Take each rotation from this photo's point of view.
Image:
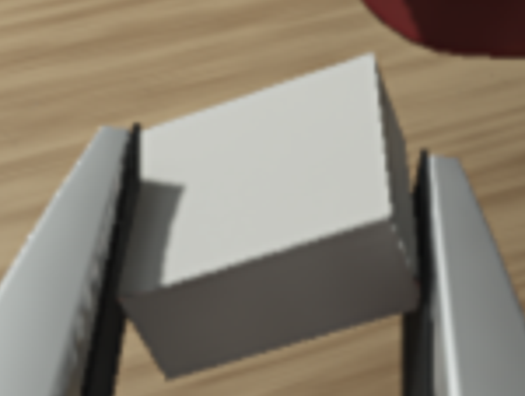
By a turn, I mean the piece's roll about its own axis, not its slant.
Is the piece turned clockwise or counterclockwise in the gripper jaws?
Counterclockwise

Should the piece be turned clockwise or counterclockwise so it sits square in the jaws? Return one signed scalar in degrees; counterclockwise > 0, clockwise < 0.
-25
